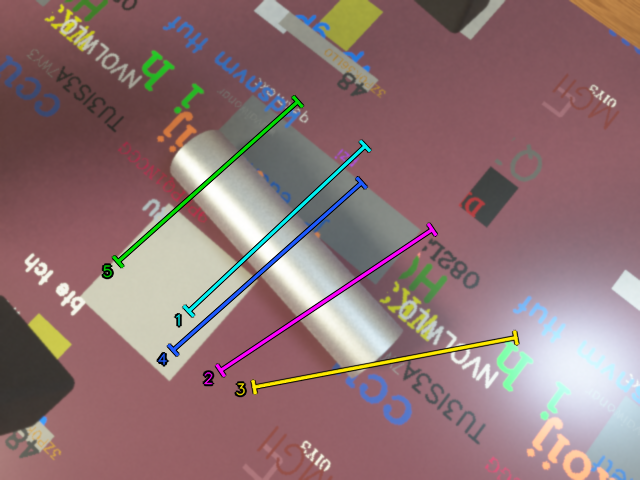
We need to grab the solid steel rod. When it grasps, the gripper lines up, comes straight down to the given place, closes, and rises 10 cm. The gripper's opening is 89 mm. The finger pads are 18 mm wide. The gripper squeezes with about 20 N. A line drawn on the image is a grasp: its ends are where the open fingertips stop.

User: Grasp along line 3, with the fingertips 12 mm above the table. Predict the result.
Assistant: It slips out as the fingers close.
